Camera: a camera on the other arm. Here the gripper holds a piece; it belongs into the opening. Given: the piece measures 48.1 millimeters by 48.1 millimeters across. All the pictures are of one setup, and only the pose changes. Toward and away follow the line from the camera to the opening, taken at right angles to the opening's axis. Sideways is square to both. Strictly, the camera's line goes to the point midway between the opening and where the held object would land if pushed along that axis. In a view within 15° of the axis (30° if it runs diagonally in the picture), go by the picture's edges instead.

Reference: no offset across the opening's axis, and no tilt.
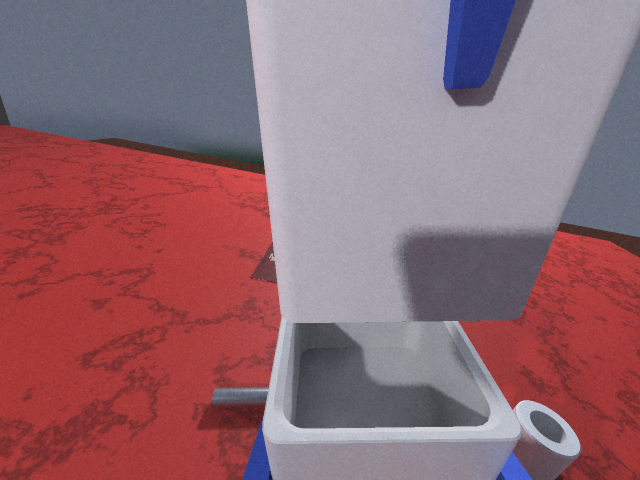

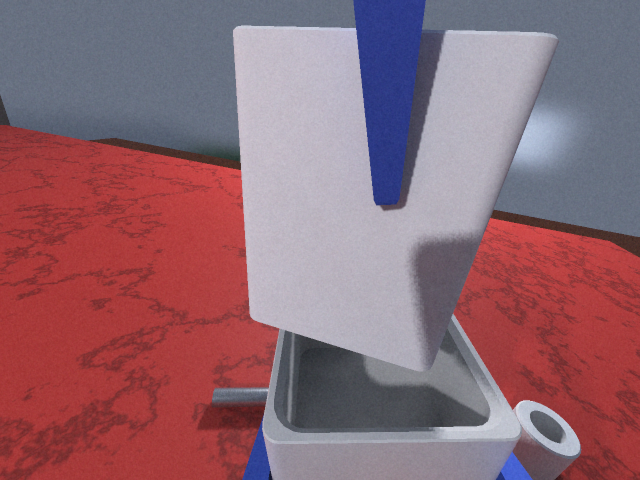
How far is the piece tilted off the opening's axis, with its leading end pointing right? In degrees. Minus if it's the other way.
-5.2
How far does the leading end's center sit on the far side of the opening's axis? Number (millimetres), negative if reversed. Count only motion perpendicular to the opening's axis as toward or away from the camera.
+6
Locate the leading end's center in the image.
(351, 289)
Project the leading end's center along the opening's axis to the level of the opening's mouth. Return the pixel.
(350, 319)

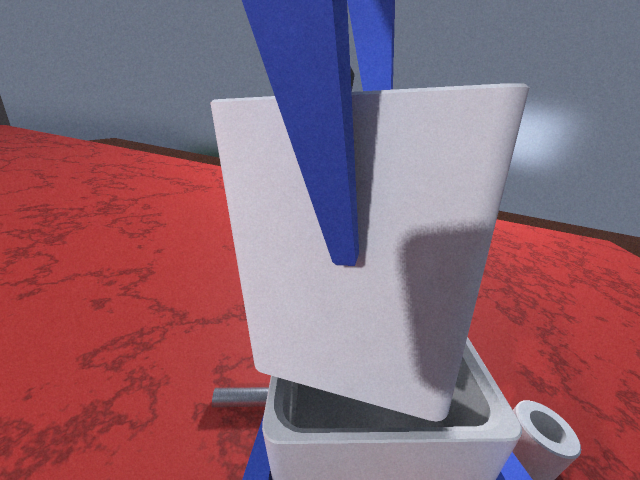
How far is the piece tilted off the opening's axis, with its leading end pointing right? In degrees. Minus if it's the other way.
+1.2
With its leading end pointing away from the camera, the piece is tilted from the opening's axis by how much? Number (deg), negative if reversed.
-3.5
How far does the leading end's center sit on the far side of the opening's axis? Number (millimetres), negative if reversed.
-1
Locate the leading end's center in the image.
(358, 327)
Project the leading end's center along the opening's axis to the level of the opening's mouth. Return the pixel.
(358, 336)

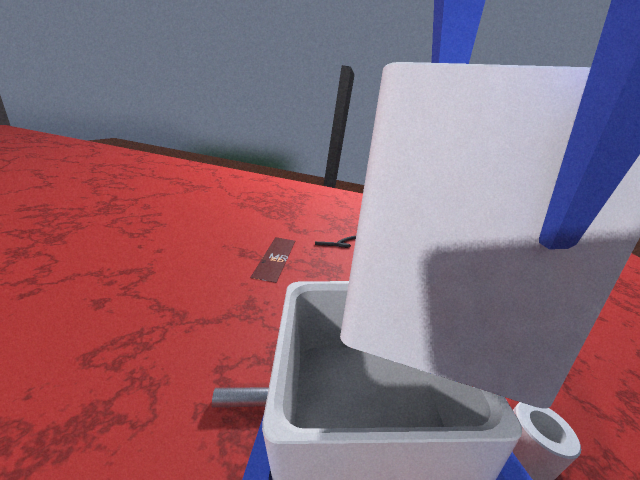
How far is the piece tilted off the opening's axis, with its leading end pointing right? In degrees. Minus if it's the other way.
-3.8
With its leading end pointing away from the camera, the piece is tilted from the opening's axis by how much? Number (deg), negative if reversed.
-10.0
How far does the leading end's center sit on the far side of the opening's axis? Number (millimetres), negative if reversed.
+7
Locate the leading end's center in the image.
(431, 319)
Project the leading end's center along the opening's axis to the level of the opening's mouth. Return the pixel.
(428, 333)

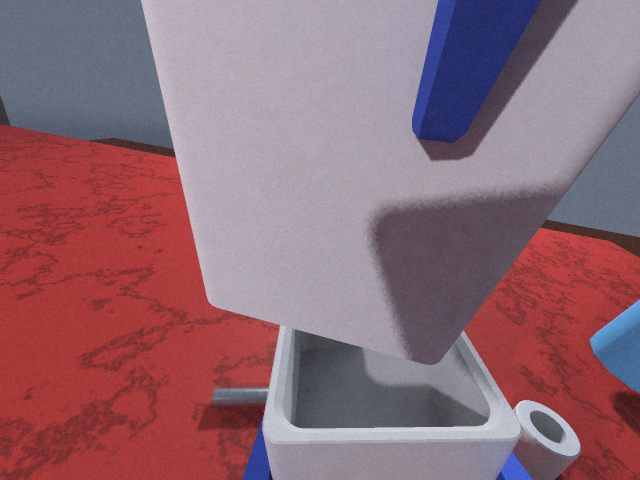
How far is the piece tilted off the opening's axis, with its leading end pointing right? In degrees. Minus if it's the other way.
-8.9
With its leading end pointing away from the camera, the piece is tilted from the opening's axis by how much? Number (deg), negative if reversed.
+9.6
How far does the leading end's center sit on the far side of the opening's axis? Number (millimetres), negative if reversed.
-4
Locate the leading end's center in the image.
(338, 256)
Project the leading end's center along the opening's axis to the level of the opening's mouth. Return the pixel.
(337, 342)

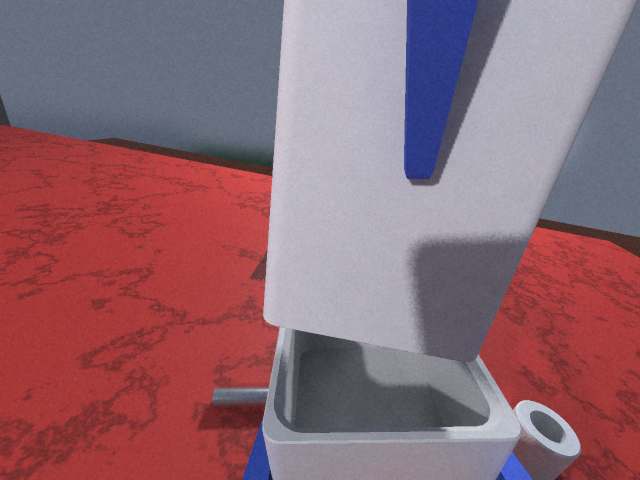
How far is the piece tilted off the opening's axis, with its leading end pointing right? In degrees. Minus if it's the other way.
-7.2
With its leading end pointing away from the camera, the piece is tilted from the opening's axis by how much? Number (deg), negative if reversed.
-7.2
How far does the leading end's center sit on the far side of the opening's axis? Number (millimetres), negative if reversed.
+2
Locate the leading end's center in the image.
(364, 287)
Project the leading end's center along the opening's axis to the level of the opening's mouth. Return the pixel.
(361, 330)
